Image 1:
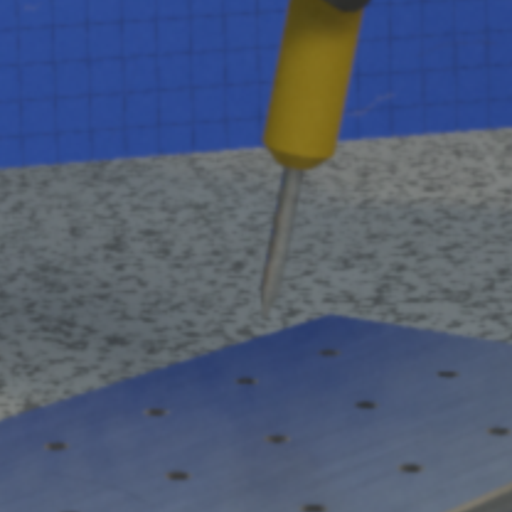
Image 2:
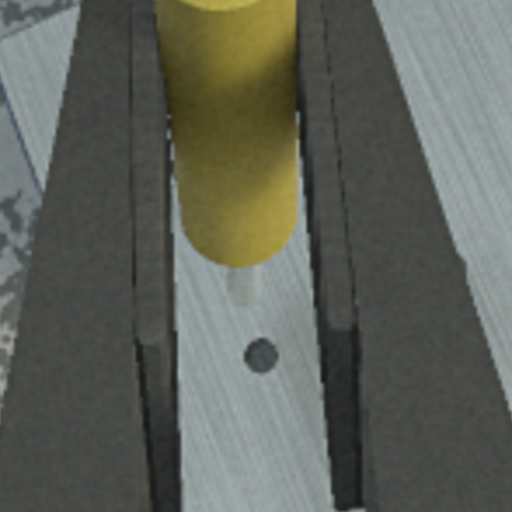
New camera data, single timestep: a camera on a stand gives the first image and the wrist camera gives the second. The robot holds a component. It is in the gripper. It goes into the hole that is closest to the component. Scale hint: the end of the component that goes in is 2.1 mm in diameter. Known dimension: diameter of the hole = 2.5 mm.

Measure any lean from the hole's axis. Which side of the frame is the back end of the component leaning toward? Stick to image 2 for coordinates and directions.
Right
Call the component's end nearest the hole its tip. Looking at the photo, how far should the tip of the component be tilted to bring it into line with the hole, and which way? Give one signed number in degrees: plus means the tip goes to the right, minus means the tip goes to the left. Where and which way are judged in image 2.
8°
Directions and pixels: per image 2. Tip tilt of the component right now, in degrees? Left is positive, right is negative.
+8°
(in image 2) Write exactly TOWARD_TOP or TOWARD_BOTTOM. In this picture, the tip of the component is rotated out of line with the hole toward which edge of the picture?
TOWARD_BOTTOM
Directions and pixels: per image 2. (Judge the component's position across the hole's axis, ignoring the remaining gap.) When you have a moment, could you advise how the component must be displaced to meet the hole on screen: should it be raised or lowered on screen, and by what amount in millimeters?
Lowered, 2 mm
